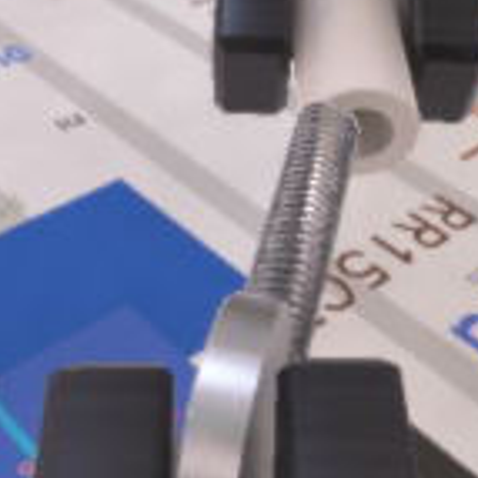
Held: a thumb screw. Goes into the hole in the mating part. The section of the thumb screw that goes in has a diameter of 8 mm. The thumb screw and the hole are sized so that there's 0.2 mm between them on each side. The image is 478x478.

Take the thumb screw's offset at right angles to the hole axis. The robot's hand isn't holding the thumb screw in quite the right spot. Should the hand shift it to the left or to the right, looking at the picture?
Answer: It should shift it to the right.
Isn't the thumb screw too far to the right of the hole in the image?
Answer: No
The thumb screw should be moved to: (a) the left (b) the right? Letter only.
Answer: b
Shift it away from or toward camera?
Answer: Away
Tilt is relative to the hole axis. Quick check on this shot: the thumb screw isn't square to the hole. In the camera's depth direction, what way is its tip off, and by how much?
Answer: Away from the camera, 4°
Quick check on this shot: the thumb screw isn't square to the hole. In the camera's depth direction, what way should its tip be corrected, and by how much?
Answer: Toward the camera, 4°
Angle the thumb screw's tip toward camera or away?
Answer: toward
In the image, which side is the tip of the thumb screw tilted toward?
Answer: Right
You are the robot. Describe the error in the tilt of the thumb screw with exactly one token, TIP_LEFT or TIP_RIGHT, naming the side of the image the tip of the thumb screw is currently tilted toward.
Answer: TIP_RIGHT
